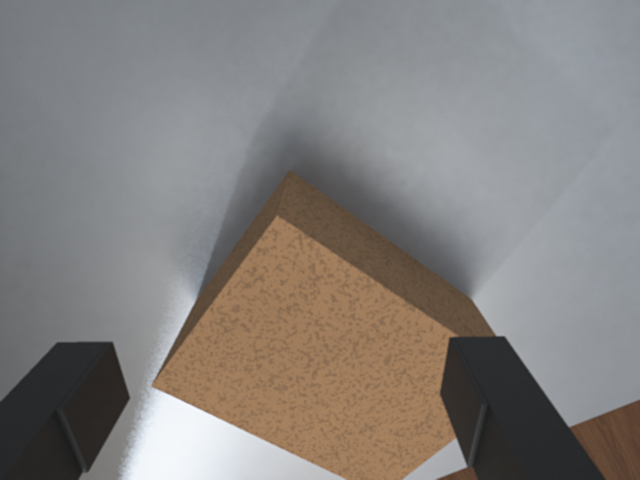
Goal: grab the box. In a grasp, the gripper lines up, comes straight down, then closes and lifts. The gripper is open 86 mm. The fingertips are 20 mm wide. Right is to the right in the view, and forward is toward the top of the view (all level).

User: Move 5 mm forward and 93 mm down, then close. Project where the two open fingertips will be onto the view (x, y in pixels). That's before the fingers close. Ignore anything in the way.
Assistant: (210, 222) and (385, 219)

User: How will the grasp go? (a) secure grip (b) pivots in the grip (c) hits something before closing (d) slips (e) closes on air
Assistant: d

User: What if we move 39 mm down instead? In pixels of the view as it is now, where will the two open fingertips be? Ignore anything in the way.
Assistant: (174, 290) and (410, 287)

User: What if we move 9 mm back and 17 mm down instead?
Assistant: (154, 352) and (423, 348)

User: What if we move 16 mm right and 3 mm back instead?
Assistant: (185, 378) and (502, 374)
